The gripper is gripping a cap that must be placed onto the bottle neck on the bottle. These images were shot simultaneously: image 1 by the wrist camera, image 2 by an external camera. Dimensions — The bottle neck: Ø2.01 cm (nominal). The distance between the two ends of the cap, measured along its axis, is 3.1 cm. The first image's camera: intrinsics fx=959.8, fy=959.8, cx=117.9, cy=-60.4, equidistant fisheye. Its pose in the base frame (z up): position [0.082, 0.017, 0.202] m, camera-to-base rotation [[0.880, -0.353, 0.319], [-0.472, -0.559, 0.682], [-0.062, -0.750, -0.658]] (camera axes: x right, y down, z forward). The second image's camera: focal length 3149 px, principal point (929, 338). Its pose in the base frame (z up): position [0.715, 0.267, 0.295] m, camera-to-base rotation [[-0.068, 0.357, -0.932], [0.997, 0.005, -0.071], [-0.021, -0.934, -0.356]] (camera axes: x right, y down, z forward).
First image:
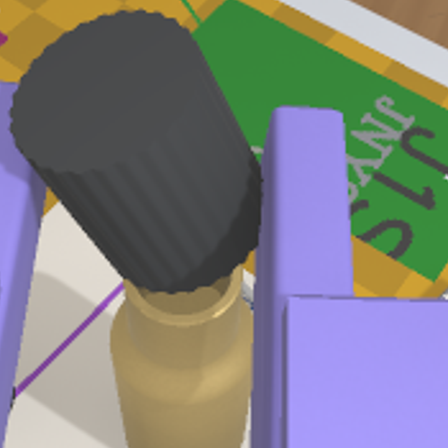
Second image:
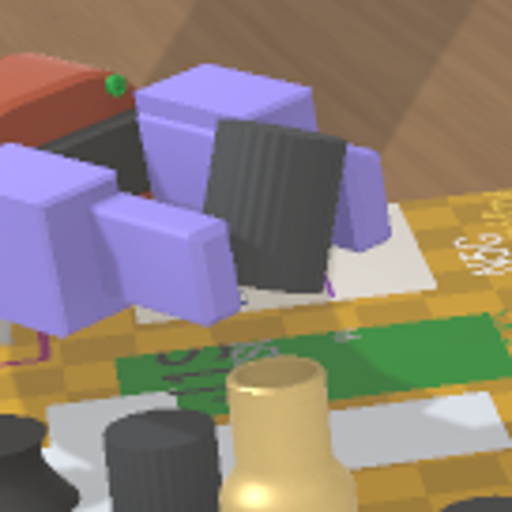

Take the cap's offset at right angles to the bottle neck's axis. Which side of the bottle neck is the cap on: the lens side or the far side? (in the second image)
the far side
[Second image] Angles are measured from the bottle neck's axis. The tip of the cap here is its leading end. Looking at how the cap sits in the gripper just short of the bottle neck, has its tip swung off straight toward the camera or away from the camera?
Its tip has swung 12.4° toward the camera.
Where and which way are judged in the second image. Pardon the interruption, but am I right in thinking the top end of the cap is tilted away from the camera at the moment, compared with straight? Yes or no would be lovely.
Yes
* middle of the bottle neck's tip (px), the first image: (182, 271)
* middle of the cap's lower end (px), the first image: (185, 216)
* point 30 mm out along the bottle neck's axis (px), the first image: (180, 169)
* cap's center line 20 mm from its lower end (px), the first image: (135, 139)
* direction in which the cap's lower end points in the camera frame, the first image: [0.38, 0.71, 0.58]
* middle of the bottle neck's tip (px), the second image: (275, 373)
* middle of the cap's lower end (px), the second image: (258, 281)
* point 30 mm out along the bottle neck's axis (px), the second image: (261, 235)
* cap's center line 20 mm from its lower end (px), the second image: (274, 185)
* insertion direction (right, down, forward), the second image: [0.02, 0.93, 0.36]
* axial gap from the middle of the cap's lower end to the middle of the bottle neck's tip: 20.0 mm
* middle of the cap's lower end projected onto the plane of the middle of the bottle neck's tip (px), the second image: (267, 372)
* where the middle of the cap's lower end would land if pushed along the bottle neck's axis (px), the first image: (186, 279)
